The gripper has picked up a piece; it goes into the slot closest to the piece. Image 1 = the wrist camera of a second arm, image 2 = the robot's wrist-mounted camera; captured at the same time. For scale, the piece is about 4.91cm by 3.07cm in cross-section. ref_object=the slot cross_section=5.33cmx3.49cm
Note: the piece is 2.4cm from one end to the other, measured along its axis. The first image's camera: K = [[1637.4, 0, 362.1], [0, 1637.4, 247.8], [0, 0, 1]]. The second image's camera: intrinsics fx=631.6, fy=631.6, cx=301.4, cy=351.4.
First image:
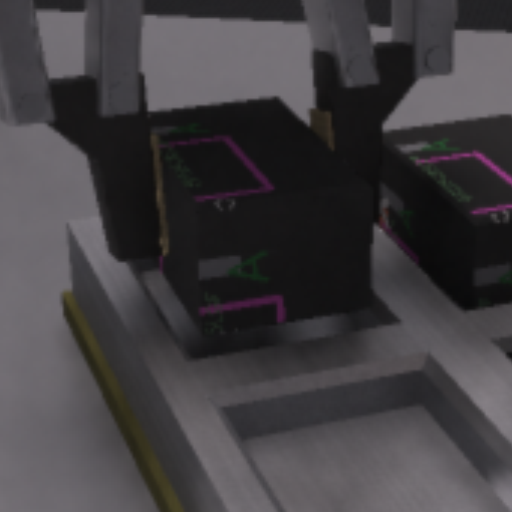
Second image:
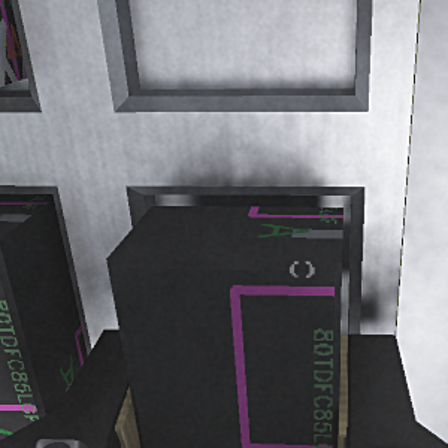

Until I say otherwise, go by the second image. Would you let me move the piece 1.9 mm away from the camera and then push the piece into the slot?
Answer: Yes. It's already straight, so go ahead.
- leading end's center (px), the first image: [245, 268]
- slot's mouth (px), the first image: [246, 274]
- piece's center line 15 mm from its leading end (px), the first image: [243, 192]
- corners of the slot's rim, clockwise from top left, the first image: [120, 234], [289, 209], [387, 319], [194, 354]
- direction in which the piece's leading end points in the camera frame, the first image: [0.00, 0.91, 0.41]
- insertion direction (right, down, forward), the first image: [0.00, 0.91, 0.41]
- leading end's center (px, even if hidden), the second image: [254, 338]
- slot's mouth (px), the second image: [253, 340]
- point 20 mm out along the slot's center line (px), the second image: [237, 403]
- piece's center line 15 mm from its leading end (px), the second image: [243, 384]
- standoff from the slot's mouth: 2.2 mm
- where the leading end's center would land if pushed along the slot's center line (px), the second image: [256, 332]
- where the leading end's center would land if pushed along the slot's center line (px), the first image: [245, 279]

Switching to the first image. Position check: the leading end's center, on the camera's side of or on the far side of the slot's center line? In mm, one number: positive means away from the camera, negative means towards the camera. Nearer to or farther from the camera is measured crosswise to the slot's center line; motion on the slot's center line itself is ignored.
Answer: -1.9
